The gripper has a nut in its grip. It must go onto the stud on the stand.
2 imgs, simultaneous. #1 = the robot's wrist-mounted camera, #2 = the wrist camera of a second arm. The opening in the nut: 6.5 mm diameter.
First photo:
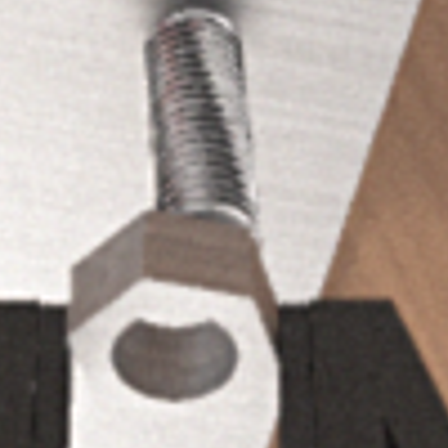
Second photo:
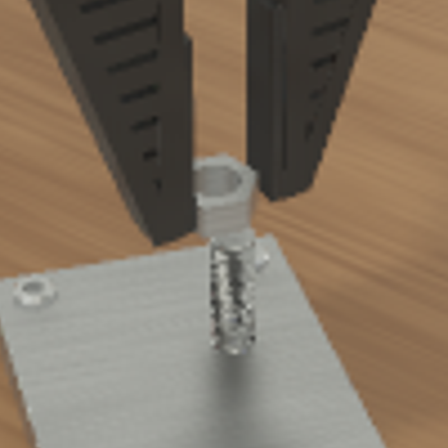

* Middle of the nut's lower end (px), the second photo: (215, 212)
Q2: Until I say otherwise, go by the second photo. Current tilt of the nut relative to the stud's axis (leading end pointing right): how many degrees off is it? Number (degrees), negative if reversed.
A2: 0
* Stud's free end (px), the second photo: (232, 234)
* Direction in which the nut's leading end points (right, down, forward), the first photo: [0.00, -0.50, 0.87]
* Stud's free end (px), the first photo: (207, 249)
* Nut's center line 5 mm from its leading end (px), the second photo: (215, 181)
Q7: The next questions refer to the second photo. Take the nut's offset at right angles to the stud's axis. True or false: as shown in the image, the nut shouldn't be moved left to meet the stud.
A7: True
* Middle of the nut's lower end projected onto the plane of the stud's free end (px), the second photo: (215, 234)
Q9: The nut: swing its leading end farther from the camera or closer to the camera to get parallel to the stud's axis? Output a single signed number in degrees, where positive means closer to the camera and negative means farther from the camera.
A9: 5
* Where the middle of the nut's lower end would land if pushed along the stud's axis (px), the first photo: (172, 236)
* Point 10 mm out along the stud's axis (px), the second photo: (232, 168)
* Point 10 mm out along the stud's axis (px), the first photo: (218, 386)
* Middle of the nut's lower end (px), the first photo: (175, 281)
